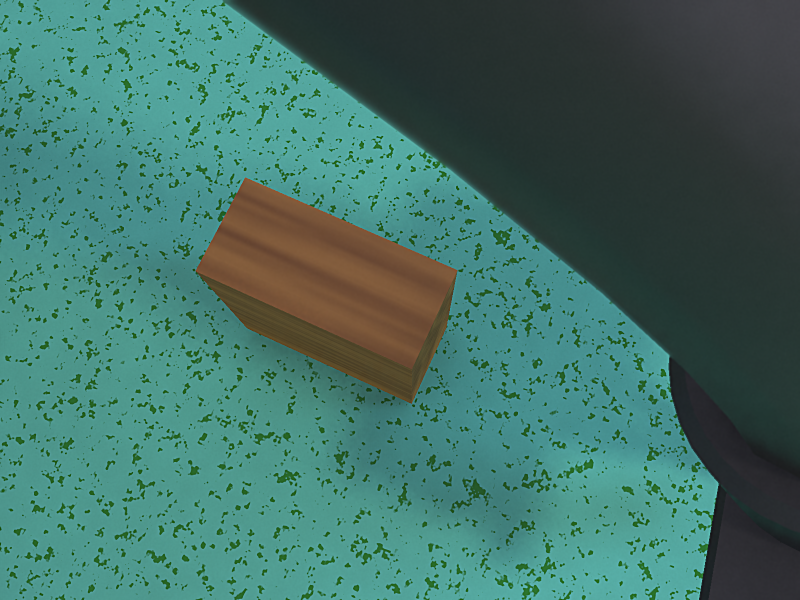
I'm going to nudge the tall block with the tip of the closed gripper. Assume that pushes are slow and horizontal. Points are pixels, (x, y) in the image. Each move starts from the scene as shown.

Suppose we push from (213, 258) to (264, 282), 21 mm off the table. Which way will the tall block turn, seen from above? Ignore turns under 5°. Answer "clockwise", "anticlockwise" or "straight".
straight

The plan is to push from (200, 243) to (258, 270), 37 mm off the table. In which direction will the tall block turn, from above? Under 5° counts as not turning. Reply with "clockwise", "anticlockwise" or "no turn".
no turn
